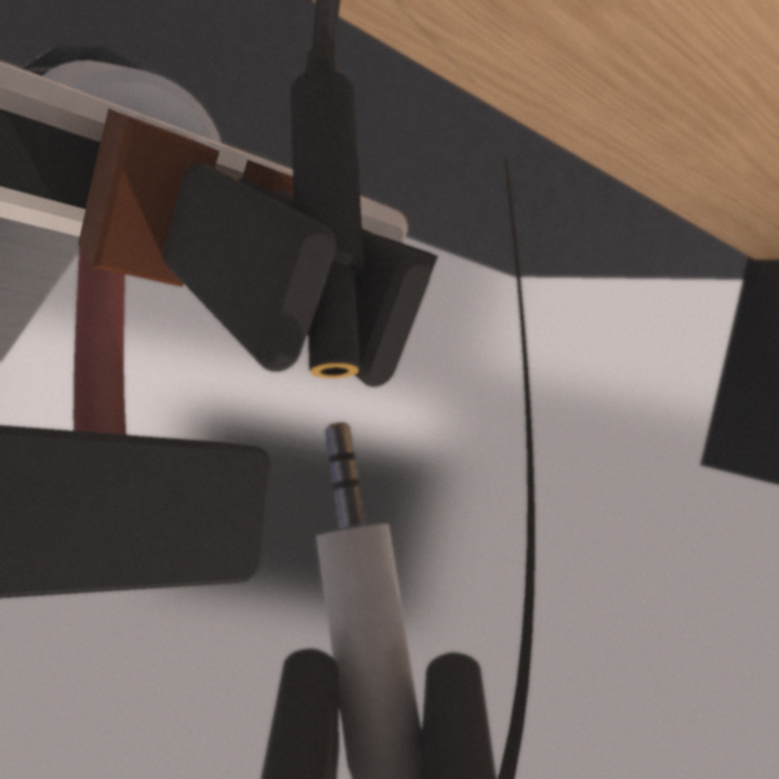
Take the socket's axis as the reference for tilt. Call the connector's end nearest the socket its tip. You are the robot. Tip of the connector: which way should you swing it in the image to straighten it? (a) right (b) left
a
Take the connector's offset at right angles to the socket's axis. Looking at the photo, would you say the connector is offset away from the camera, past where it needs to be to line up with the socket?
No
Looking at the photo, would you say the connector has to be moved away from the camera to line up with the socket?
Yes
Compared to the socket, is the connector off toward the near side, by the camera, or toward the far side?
Toward the near side, 2.0 mm.
